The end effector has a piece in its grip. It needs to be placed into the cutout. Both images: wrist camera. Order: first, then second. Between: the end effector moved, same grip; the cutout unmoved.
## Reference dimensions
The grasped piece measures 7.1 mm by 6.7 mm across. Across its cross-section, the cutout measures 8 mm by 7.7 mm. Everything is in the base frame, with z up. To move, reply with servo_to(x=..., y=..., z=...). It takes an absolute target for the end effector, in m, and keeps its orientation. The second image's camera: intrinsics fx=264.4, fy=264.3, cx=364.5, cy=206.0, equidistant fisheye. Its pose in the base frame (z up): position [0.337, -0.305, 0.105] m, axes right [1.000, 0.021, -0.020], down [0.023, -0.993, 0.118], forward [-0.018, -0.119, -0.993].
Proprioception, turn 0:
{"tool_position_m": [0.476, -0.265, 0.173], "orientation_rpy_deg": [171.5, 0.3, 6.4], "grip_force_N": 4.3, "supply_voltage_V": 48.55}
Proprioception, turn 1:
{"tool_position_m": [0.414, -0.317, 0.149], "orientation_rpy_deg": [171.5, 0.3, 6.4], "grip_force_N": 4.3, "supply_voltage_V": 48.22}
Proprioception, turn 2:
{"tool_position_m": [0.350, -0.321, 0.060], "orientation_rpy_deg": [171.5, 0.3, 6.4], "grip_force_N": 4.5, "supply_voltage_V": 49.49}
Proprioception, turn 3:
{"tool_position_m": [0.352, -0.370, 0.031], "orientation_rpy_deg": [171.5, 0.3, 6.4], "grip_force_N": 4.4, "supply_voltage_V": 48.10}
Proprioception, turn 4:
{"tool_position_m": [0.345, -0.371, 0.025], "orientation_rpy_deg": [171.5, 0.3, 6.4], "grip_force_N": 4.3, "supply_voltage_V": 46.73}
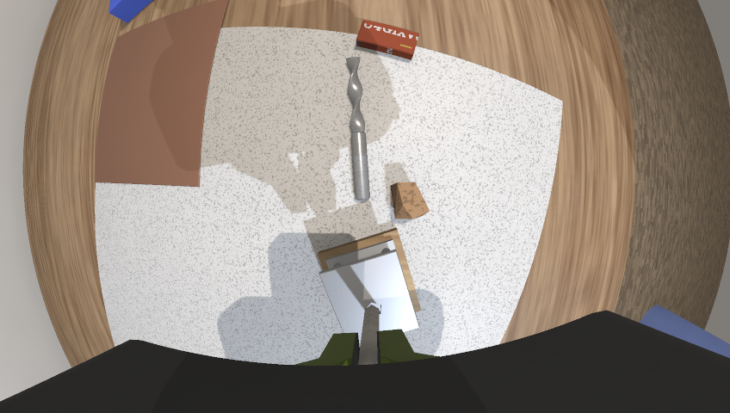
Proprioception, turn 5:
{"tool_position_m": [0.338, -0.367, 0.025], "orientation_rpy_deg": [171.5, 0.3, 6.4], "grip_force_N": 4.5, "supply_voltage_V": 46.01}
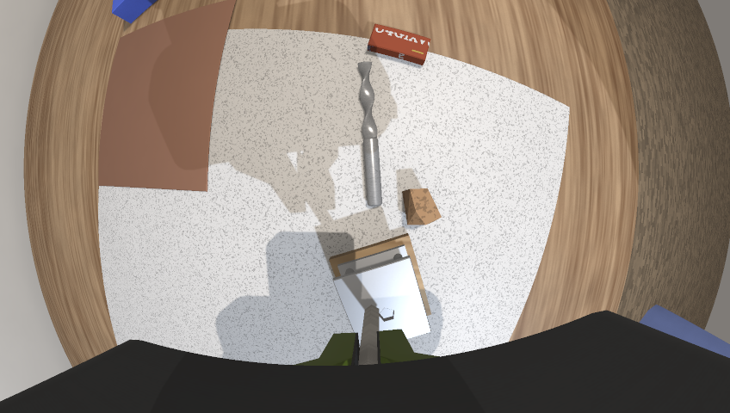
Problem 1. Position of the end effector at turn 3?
[0.352, -0.370, 0.031]
